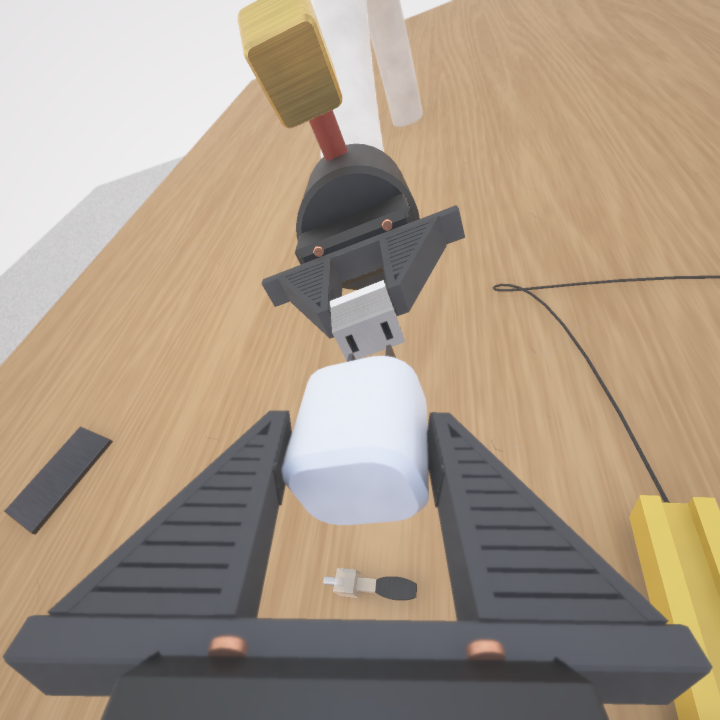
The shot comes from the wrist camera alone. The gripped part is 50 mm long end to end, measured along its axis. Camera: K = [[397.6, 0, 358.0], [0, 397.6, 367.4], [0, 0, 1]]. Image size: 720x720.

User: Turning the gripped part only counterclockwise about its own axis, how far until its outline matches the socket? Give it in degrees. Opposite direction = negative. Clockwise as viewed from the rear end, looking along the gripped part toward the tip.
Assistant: 0.3
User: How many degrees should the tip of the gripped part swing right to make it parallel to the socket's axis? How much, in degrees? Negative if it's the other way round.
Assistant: -12.3
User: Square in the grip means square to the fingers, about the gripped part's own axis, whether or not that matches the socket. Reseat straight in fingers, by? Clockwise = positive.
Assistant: +21.2°
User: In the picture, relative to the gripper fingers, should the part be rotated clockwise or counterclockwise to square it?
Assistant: It should be rotated clockwise.
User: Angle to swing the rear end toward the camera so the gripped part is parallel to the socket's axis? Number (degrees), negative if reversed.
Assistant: 2.5
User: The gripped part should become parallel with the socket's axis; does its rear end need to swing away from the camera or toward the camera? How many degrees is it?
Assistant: 2.5° toward
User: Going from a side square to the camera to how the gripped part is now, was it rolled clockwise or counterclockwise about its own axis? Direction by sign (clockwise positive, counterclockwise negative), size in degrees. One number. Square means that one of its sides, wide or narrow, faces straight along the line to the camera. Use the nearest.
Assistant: -25.5
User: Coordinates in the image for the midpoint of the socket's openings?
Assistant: (369, 337)
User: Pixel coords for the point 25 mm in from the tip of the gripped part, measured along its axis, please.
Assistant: (364, 413)
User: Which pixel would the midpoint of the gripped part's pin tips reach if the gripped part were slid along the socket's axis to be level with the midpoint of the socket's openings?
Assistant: (368, 337)
